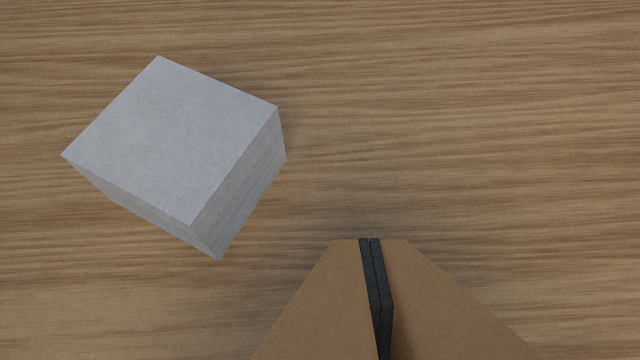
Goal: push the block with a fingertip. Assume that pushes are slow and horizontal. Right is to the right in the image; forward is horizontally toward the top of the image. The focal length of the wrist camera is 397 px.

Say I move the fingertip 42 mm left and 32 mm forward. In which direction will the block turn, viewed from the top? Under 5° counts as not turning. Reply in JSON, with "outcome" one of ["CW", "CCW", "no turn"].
{"outcome": "no turn"}
